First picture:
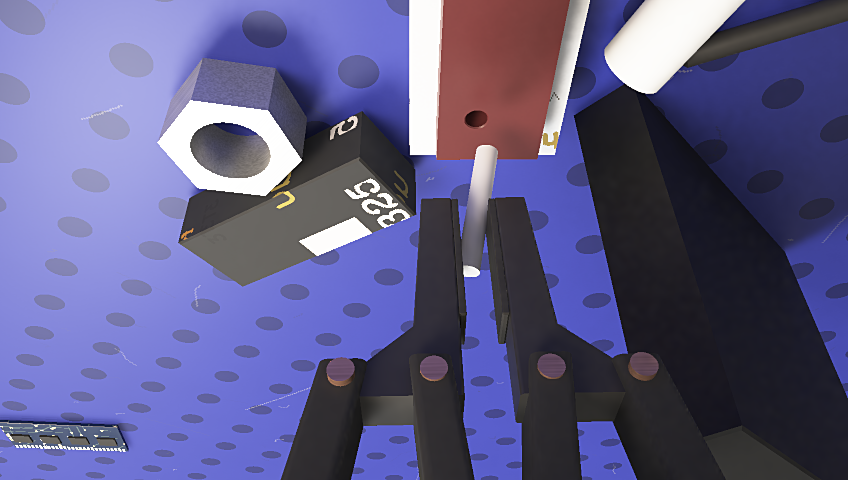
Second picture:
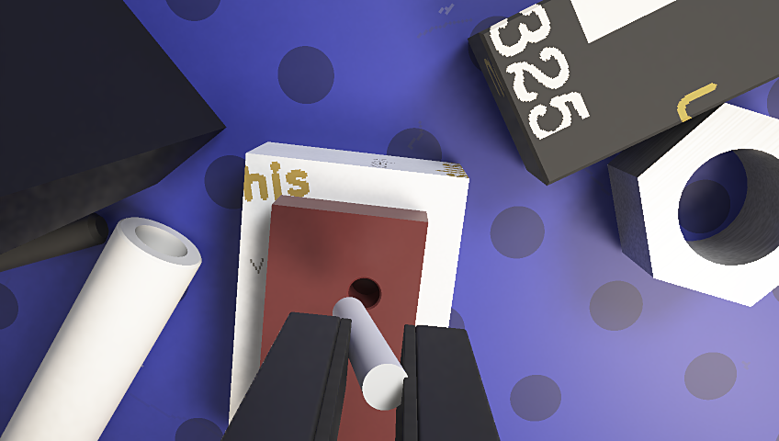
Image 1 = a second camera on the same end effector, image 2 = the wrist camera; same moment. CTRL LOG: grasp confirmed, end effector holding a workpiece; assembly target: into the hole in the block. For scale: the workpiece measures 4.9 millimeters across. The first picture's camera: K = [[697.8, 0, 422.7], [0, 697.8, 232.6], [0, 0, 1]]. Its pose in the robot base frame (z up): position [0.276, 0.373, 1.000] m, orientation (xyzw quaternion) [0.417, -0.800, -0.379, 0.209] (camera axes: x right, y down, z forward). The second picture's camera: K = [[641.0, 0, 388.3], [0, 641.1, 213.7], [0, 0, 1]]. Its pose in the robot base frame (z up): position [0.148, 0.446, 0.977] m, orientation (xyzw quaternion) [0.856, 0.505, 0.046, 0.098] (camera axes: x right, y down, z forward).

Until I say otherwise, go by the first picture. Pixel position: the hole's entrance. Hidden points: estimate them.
[476, 119]
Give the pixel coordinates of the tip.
[487, 151]
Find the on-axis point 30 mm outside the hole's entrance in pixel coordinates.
[486, 217]
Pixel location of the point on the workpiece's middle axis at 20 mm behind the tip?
[475, 226]
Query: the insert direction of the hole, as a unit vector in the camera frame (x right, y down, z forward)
[-0.02, -0.78, 0.63]
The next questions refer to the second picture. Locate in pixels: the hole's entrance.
[364, 293]
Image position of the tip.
[348, 313]
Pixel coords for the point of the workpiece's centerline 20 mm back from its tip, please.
[369, 354]
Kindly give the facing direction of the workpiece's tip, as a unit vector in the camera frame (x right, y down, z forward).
[-0.18, -0.09, 0.98]
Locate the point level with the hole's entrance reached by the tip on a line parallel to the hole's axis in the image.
[353, 290]
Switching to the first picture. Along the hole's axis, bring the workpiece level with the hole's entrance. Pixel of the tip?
[483, 120]
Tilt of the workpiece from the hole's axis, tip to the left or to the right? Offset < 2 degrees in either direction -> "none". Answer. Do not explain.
Right
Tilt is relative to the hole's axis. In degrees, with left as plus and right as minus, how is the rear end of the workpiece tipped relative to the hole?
+12°
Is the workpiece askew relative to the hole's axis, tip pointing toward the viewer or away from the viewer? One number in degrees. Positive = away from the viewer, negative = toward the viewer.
-7
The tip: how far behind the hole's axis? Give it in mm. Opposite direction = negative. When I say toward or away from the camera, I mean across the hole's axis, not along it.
1
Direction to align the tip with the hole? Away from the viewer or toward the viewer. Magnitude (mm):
Toward, 1 mm
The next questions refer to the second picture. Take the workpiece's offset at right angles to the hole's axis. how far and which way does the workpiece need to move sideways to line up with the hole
2 mm right
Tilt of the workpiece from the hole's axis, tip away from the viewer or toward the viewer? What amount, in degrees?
Away, 9 degrees
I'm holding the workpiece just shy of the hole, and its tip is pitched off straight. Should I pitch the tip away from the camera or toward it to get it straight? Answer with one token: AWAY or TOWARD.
TOWARD
